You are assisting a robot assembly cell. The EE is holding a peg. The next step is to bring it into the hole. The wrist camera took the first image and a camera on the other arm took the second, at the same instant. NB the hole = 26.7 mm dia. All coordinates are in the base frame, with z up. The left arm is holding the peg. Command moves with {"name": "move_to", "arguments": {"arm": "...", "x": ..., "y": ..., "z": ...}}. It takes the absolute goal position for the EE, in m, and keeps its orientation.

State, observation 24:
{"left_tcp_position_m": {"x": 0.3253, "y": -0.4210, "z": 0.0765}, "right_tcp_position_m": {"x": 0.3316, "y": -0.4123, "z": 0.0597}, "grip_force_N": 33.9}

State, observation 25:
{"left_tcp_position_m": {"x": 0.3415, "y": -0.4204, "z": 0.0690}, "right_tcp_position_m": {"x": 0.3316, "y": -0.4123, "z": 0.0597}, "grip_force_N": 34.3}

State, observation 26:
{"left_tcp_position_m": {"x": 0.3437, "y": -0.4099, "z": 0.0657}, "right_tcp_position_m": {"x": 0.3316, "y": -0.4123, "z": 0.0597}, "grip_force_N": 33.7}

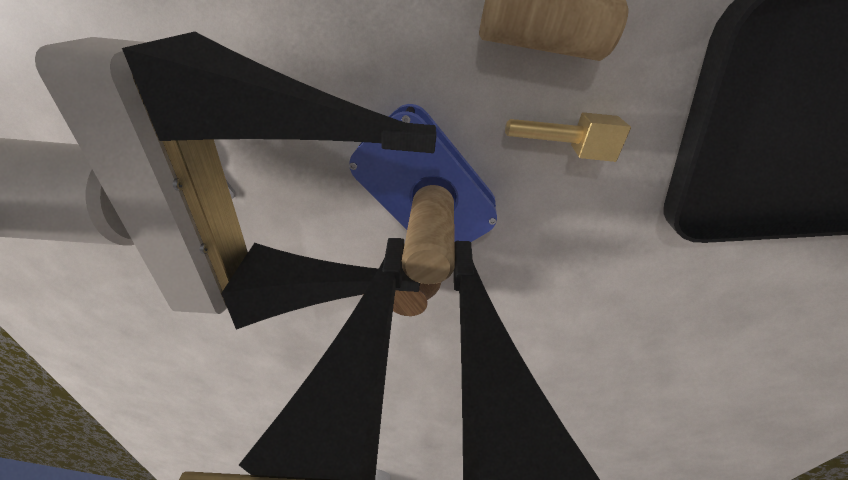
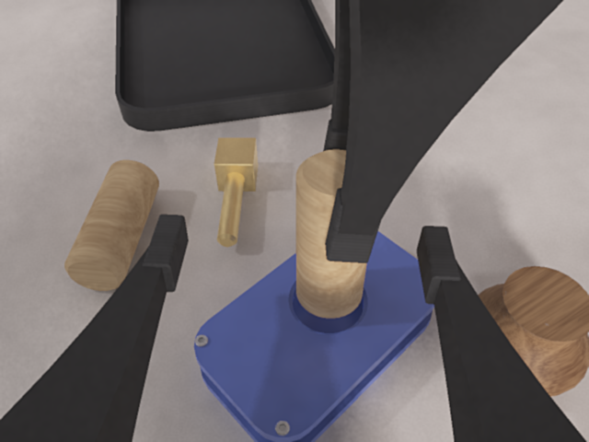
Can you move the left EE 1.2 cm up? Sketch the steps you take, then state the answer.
Now at {"x": 0.3437, "y": -0.4099, "z": 0.0657}
Move by {"x": 0.0000, "y": 0.0000, "z": 0.0120}
x: 0.3437 + 0.0000 = 0.3437
y: -0.4099 + 0.0000 = -0.4099
z: 0.0657 + 0.0120 = 0.0777
Final answer: {"name": "move_to", "arguments": {"arm": "left", "x": 0.3437, "y": -0.4099, "z": 0.0777}}
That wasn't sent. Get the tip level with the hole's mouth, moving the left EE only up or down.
{"name": "move_to", "arguments": {"arm": "left", "x": 0.3437, "y": -0.4099, "z": 0.0618}}
